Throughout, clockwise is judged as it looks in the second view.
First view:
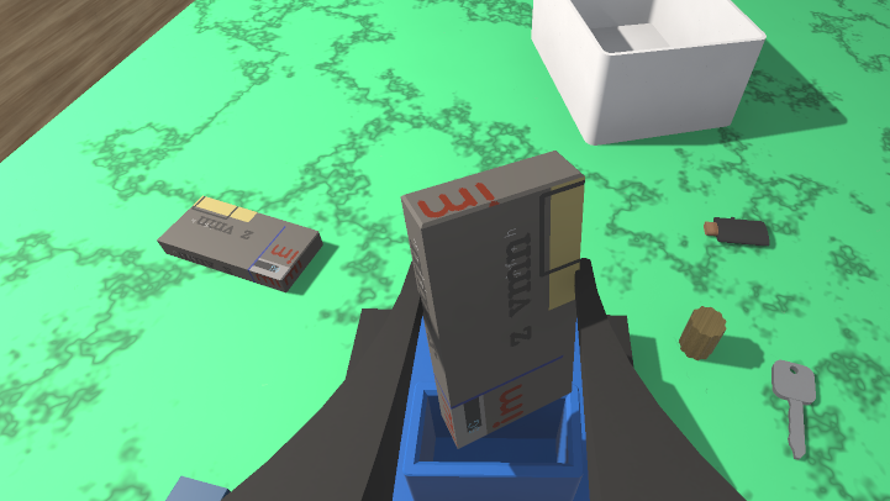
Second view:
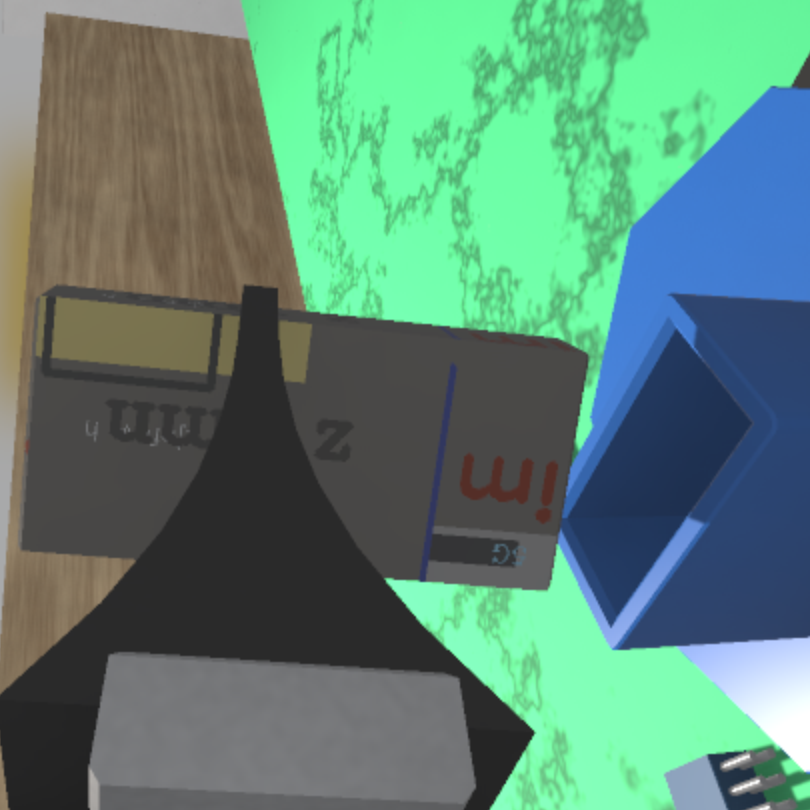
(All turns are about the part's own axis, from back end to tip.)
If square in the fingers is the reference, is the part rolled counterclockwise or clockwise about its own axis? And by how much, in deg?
Counterclockwise, 29°

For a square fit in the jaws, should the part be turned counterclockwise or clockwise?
Clockwise

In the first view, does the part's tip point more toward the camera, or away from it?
Away
